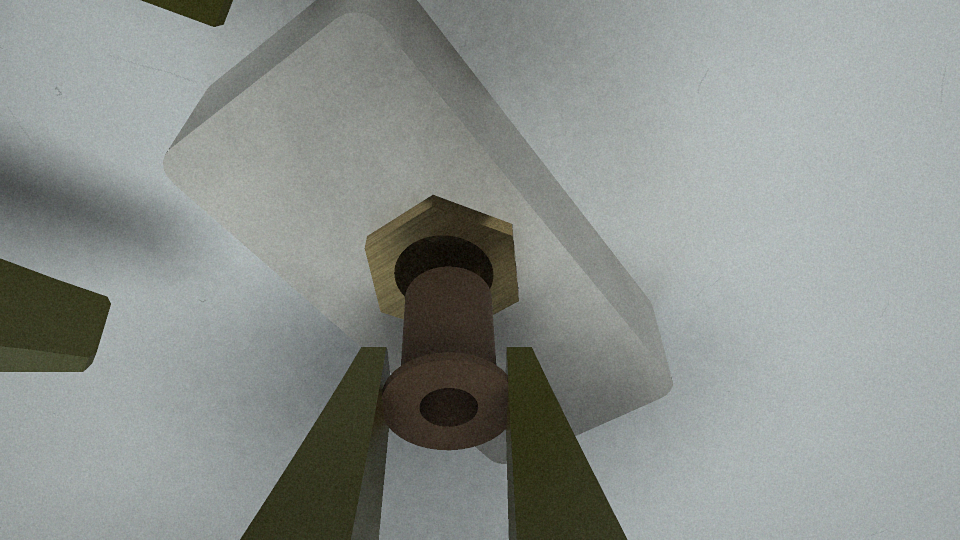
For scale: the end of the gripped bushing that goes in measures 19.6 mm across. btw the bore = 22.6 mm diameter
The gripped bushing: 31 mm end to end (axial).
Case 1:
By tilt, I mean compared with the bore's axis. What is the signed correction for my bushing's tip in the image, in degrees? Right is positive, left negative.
2.0°
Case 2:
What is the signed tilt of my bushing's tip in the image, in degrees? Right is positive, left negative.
-2.0°
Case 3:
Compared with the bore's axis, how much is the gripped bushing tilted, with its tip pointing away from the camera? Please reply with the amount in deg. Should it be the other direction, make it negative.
-0.6
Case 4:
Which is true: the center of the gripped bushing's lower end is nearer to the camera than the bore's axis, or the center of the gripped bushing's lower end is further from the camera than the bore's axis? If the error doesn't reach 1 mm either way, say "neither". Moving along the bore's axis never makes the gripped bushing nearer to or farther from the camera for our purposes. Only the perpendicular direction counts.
Further
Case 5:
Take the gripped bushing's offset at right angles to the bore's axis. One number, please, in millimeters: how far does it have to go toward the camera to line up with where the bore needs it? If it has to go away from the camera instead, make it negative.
+3.6 mm
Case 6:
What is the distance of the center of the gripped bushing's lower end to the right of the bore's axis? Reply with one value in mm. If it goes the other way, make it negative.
1.3
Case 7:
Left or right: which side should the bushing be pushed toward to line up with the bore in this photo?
left
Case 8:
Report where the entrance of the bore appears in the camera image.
[443, 275]
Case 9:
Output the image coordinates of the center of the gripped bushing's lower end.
[448, 300]
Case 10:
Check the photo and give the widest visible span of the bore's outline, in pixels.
99 px
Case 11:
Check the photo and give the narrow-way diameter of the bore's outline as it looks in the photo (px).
77 px
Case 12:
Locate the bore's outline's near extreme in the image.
[445, 235]
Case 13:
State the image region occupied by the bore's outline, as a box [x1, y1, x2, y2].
[394, 235, 493, 312]
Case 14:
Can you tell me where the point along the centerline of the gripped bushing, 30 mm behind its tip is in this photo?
[448, 402]
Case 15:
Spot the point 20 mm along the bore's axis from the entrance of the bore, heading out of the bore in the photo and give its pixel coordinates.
[440, 336]
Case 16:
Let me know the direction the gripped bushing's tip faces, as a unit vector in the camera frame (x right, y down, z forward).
[-0.03, -0.63, 0.77]
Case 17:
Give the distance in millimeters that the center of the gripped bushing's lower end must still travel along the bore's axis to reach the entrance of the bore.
4.4 mm
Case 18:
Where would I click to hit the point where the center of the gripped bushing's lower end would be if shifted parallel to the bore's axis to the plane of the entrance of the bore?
[449, 287]
